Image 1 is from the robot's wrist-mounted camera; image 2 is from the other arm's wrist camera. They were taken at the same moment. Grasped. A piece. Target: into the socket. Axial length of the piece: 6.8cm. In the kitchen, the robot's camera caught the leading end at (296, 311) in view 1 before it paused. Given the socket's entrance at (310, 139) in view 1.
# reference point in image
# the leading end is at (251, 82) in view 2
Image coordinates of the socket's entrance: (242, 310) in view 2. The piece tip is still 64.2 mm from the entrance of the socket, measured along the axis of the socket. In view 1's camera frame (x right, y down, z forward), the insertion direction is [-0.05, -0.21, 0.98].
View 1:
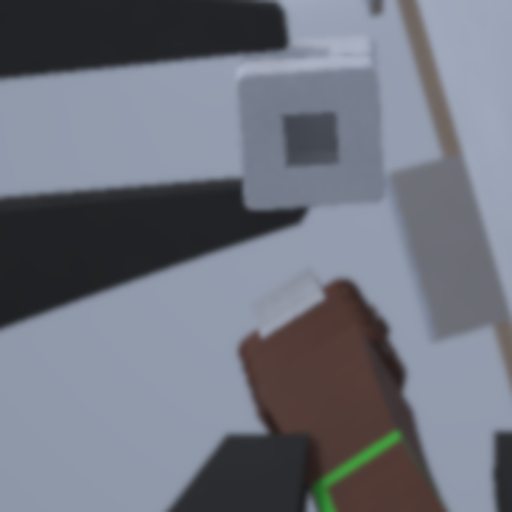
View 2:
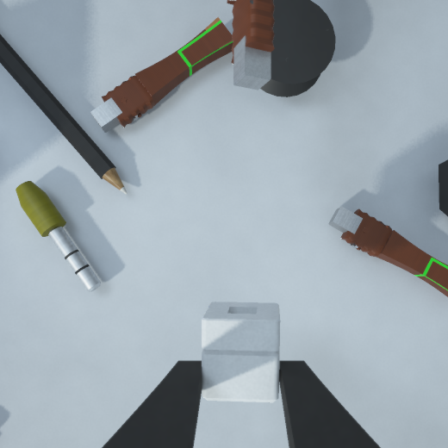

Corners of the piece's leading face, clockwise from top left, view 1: (249, 303), (308, 265), (343, 318), (285, 356)
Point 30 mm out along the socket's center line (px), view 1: (305, 200)
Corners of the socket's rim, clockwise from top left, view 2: (229, 306), (257, 307), (256, 313), (227, 313)
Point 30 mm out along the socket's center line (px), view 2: (243, 207)
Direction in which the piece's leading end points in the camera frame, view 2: [-0.01, 1.00, -0.06]
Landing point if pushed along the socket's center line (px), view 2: (249, 310)
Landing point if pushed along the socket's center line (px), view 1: (311, 152)
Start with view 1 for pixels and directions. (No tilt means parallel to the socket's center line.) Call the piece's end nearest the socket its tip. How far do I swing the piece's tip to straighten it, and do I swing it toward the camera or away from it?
2°, toward the camera
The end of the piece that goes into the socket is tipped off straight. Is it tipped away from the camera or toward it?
away
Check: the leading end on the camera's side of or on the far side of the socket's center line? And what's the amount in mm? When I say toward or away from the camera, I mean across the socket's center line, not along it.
2 mm to the far side
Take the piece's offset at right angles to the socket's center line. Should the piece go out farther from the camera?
No
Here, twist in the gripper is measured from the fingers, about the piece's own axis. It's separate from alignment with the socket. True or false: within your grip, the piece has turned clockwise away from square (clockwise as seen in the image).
False
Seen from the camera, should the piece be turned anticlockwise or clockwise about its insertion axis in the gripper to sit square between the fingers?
Clockwise
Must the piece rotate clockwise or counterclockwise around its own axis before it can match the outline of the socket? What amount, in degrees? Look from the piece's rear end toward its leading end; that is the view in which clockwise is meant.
27° clockwise
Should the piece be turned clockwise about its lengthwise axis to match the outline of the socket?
Yes
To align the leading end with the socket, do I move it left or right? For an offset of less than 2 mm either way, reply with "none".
none
